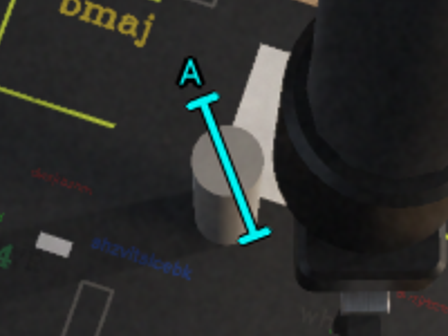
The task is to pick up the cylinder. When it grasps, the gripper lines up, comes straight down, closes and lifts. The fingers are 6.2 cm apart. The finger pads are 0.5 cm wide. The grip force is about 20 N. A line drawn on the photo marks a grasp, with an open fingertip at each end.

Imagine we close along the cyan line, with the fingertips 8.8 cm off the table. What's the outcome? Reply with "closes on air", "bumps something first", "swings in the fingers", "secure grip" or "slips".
secure grip
